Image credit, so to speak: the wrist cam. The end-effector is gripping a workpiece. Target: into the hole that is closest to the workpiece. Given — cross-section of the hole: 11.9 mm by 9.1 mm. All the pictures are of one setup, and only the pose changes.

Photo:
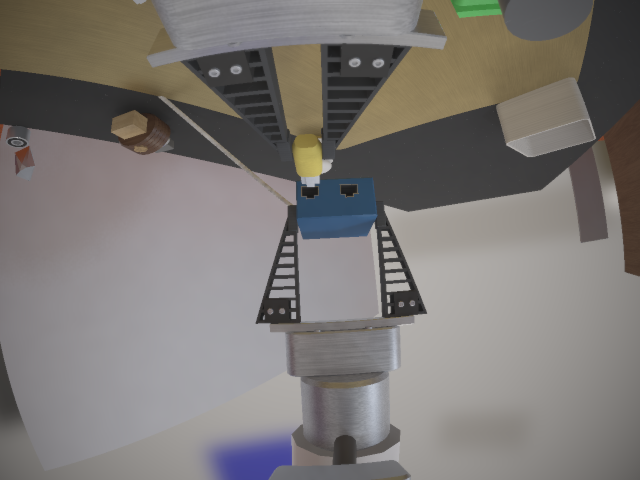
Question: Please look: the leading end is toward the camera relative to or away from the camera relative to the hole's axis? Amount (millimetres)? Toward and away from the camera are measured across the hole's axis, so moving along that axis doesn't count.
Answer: Away, 2.0 mm

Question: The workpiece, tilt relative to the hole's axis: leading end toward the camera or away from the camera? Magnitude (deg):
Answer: 0 deg

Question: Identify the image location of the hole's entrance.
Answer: (309,191)

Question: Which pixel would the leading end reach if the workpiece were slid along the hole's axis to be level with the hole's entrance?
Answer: (311,188)

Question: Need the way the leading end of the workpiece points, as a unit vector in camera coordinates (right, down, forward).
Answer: [0.03, 0.28, 0.96]

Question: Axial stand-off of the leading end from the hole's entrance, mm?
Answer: 14.6 mm

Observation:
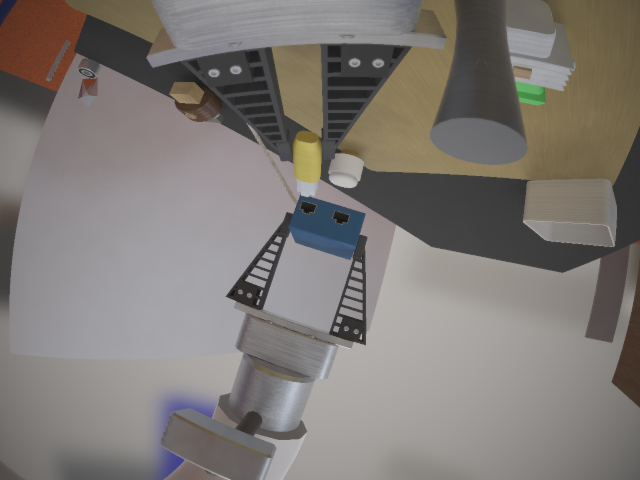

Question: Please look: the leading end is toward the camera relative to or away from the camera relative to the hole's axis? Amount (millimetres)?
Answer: Toward, 6.1 mm

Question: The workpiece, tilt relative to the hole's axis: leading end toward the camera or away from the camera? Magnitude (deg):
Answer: Toward, 13 deg

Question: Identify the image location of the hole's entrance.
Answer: (308,206)

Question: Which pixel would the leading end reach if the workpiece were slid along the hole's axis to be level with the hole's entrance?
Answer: (311,213)

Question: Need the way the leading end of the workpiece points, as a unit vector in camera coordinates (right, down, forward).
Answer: [-0.03, 0.49, 0.87]

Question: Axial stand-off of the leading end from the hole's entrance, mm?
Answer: 47.4 mm

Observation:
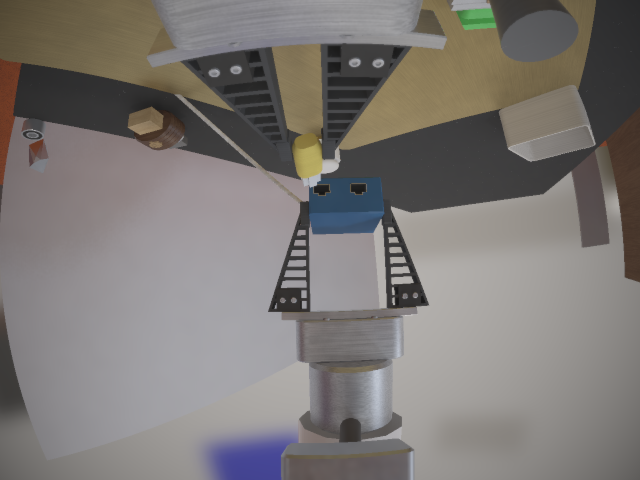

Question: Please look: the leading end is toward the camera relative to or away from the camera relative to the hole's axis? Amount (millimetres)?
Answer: Toward, 4.8 mm

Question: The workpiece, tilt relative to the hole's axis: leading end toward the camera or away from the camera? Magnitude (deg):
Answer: 0 deg

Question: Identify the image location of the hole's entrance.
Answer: (321,188)

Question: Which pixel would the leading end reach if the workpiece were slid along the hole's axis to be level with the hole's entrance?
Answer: (312,195)

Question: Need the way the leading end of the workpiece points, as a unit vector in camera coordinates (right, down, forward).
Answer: [0.03, 0.28, 0.96]

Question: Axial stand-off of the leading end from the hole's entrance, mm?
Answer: 27.5 mm

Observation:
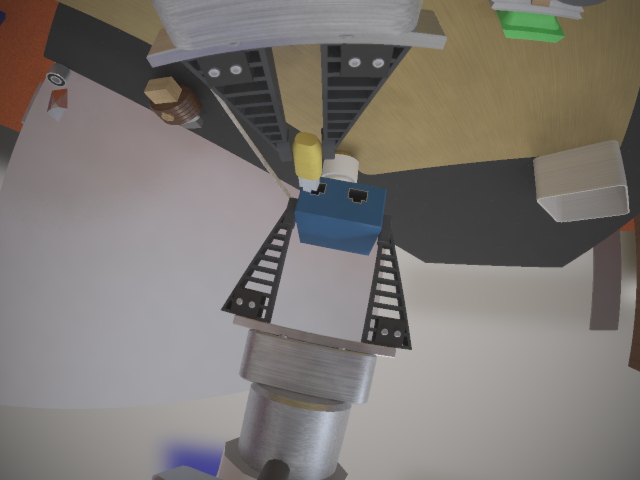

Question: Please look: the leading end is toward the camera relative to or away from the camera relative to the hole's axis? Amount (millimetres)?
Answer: Away, 2.0 mm

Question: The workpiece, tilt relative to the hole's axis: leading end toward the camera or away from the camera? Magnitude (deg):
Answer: 0 deg

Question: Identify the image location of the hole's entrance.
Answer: (316,187)

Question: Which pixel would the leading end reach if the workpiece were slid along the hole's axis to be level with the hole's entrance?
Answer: (309,184)

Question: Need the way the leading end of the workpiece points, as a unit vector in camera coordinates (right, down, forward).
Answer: [0.01, 0.38, 0.92]

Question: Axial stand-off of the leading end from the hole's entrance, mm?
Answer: 0.2 mm

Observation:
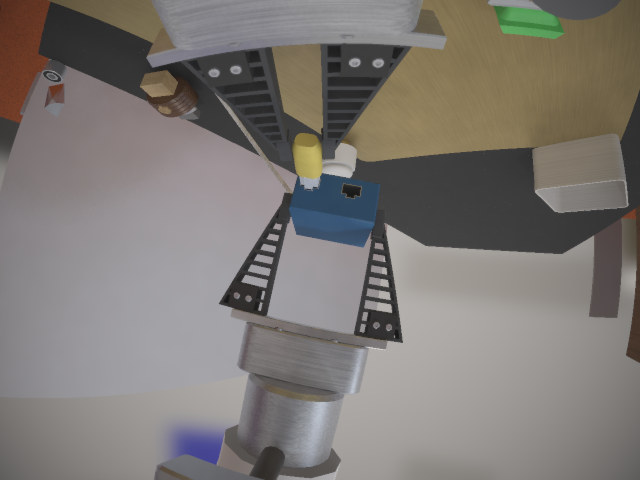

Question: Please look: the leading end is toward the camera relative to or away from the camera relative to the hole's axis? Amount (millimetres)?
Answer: Away, 0.1 mm

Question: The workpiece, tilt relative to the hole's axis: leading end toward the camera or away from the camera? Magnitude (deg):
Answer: 0 deg

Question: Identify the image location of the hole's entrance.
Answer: (310,182)

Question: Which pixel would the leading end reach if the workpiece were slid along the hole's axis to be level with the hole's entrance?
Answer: (310,182)

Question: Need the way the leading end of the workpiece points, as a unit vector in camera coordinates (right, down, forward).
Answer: [0.02, 0.32, 0.95]

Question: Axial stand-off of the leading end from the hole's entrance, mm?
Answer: 1.0 mm

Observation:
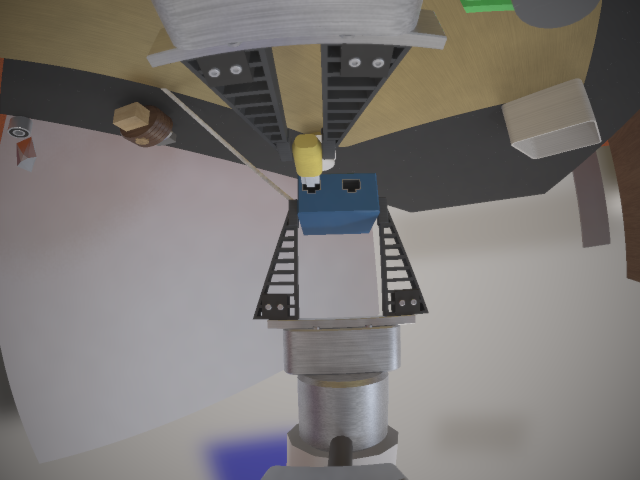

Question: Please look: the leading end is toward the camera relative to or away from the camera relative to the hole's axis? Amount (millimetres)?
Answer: 0.0 mm

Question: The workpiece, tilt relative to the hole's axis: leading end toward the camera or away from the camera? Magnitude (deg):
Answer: 0 deg

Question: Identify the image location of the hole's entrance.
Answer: (311,185)

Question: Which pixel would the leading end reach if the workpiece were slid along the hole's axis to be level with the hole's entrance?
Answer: (311,185)

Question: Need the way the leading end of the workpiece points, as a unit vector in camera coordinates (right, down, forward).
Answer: [0.03, 0.28, 0.96]

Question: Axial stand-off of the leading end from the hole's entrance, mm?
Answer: 9.6 mm
